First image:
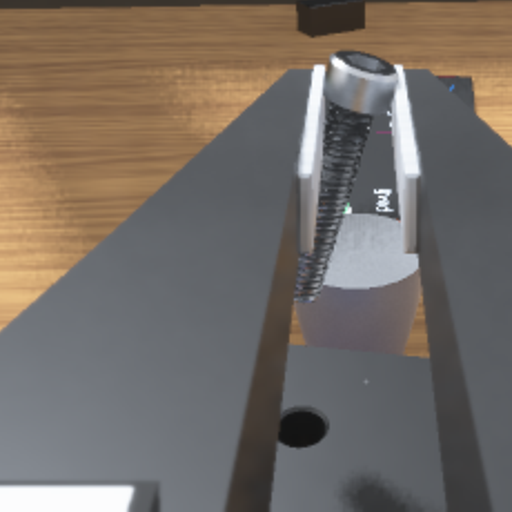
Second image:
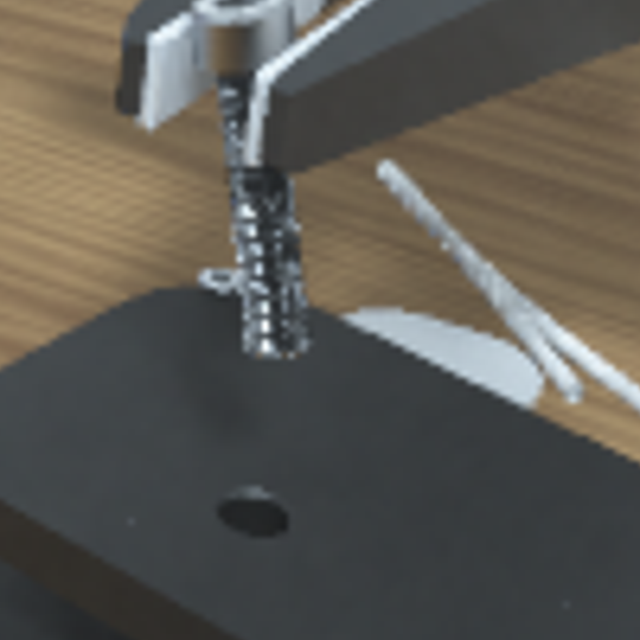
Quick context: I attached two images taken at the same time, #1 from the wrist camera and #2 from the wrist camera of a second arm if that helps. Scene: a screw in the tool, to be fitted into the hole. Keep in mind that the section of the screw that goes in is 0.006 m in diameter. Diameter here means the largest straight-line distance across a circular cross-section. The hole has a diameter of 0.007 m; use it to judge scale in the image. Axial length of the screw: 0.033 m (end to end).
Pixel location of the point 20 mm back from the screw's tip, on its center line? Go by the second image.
[256, 145]

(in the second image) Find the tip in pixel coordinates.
[279, 347]

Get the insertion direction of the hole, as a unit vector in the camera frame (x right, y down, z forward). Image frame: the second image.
[-0.08, 0.81, 0.59]

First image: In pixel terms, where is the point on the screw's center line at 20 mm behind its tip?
[337, 157]

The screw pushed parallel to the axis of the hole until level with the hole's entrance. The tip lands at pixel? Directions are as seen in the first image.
[300, 419]

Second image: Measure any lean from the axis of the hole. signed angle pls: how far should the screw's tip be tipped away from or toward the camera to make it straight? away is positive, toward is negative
+6°

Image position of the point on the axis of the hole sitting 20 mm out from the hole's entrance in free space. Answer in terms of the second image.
[285, 341]

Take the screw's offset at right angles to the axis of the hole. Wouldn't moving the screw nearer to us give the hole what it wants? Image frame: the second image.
No

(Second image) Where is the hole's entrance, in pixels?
[255, 513]

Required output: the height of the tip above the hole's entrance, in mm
20.1

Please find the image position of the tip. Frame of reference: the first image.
[298, 290]

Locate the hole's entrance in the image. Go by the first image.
[300, 426]

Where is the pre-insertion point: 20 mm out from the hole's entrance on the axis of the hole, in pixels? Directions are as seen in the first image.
[298, 297]

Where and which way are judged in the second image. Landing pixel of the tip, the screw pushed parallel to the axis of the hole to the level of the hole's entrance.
[250, 519]

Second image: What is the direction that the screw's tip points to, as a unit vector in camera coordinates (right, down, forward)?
[0.16, 0.87, 0.46]
